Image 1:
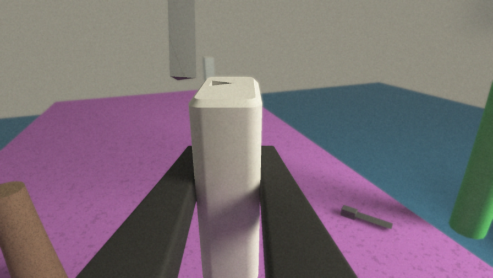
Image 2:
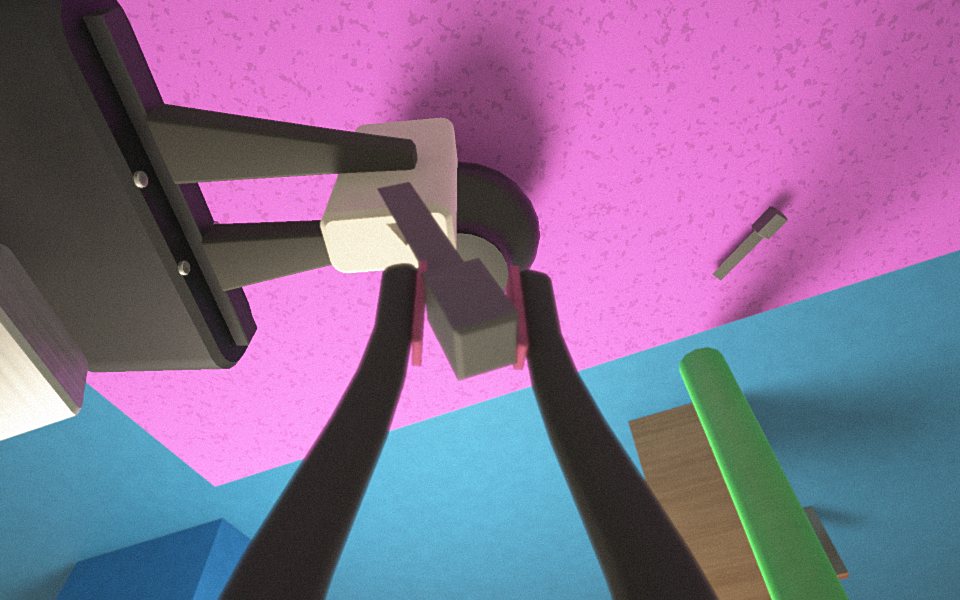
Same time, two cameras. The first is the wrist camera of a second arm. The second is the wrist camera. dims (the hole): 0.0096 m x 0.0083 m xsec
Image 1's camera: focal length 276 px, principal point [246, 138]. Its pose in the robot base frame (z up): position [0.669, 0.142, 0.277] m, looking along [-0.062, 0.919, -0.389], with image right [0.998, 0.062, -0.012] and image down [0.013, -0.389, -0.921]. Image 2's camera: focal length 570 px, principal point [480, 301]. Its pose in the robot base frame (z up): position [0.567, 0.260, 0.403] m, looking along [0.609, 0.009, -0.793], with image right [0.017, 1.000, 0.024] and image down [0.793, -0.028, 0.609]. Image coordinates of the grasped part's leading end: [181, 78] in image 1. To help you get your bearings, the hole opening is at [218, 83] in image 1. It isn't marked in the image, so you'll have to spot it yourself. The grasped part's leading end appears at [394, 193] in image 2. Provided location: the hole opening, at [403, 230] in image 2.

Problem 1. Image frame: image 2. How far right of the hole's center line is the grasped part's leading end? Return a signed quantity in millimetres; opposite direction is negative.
-4.2
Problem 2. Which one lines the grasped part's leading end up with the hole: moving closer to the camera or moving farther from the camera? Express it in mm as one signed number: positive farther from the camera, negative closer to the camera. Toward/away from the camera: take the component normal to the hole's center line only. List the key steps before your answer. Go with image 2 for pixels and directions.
Image 2: tip at [394, 193], hole at [403, 230]
Image 1: tip at [181, 78], hole at [218, 83]
Let g be the gap along the axis, d the offset away from image 2's camera, and s the offset to the right in image 2
s ≈ -4.2 mm
In image 2 it looks -9.5 mm out along the axis: 0.52 g + 0.85 d + 0.02 s = -9.5
In image 1 it looks 1.9 mm out along the axis: 0.98 g - 0.08 d + 0.18 s = 1.9
Solving: g = 1.7 mm, d = -12.1 mm
=> 12.1
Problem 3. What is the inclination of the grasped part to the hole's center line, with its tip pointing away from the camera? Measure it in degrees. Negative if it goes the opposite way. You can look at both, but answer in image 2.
7
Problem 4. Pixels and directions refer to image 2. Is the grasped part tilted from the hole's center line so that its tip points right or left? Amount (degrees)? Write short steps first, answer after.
Tip at [394, 193]
50 mm back along its center line: [452, 289]
If it were straight, that would be at [372, 307]
The difference has a component of 75.8 px right
At about 4.81 px/mm, that's 75.8 / 4.81 = 15.8 mm
Its rear end leans asin(15.8 / 50) = 18° that way, so its tip points left
=> 18 degrees left
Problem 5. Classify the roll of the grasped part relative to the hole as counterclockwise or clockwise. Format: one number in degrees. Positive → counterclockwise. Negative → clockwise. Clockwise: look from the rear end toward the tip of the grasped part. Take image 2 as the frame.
-2
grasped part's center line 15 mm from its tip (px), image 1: [180, 34]
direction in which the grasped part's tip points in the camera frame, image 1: [0.01, 1.00, 0.06]
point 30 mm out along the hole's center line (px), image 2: [394, 292]
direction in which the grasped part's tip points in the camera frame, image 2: [-0.36, -0.55, 0.76]
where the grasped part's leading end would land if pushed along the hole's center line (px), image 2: [395, 190]
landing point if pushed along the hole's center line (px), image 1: [181, 83]
